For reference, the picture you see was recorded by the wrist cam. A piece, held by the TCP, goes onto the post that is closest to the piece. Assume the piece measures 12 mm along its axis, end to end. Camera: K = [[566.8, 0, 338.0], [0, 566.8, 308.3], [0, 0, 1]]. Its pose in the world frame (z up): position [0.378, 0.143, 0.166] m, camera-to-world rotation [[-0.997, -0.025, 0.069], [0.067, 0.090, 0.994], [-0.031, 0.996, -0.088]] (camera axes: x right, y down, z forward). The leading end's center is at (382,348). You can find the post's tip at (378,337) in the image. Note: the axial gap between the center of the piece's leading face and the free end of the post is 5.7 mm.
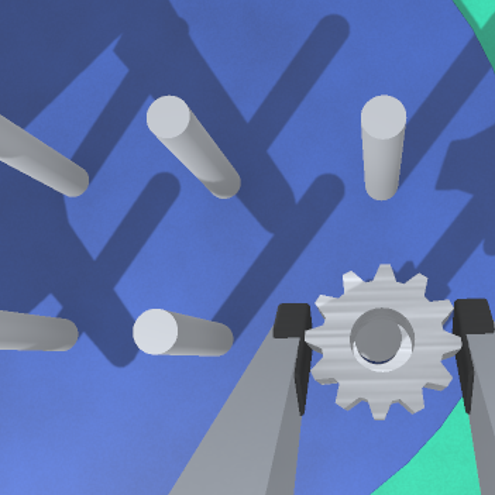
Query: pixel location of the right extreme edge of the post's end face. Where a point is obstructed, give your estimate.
(401,337)
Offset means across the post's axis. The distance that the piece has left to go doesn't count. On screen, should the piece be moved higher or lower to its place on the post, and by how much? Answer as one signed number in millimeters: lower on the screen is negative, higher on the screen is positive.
+2.4 mm
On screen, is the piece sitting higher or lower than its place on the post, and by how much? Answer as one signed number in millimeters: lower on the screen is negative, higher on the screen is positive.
-2.4 mm
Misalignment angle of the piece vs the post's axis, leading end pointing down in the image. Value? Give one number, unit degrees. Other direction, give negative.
7
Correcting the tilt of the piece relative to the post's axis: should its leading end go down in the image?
No
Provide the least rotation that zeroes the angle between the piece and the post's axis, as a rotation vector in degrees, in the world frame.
[-7, 0, -1]
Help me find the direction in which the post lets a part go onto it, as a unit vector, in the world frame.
[0.00, 1.00, 0.00]
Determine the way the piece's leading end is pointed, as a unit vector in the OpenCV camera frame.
[0.08, 0.21, 0.97]
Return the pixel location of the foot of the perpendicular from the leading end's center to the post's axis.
(378,336)
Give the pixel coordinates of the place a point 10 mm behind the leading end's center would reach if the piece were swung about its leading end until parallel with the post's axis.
(383,347)
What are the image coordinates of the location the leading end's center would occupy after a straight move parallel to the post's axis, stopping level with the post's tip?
(382,349)
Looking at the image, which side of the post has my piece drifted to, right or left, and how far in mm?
Right, 0.9 mm
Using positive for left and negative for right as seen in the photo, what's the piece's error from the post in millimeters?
-0.9 mm
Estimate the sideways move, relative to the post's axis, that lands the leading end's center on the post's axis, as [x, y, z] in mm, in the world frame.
[0.9, 0.0, -2.4]
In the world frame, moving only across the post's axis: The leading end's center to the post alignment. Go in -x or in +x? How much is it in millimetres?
0.9 mm +x
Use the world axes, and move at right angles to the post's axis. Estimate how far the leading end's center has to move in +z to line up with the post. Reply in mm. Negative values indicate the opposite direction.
-2.4
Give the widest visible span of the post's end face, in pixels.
47
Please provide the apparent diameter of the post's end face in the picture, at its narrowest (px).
47
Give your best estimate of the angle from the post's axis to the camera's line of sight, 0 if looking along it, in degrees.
2
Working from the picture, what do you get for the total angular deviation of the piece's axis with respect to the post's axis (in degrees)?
7
